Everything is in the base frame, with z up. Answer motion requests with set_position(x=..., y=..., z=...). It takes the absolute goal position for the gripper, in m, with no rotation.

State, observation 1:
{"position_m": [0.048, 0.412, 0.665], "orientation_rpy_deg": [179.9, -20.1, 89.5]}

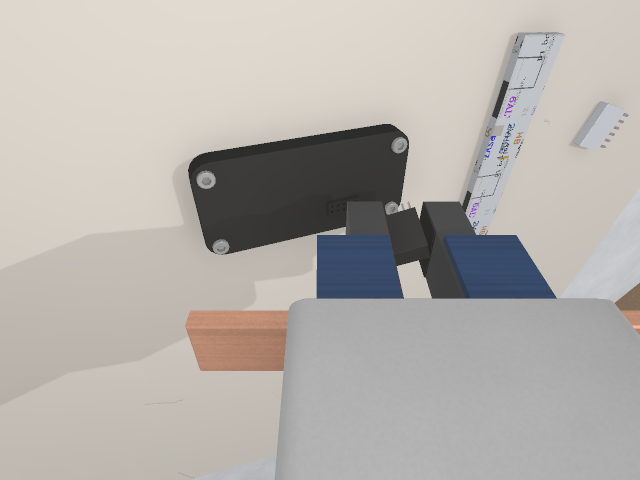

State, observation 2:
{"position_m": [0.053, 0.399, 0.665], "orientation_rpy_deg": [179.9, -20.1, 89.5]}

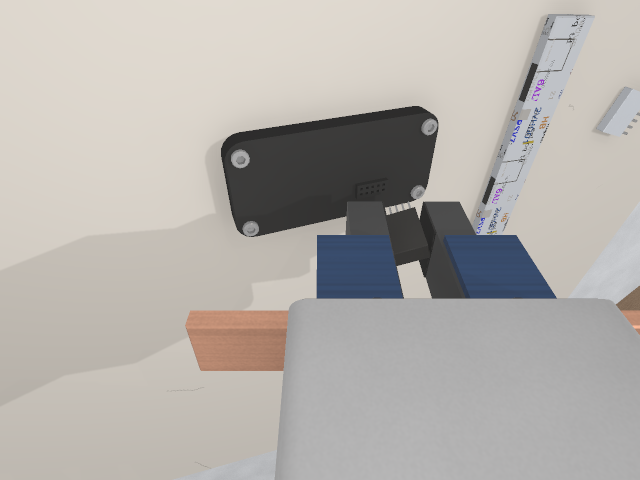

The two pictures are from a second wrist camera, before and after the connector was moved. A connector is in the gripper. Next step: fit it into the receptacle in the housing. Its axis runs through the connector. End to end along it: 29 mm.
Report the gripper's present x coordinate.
0.053 m

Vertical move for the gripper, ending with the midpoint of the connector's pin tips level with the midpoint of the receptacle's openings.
set_position(x=0.053, y=0.399, z=0.654)
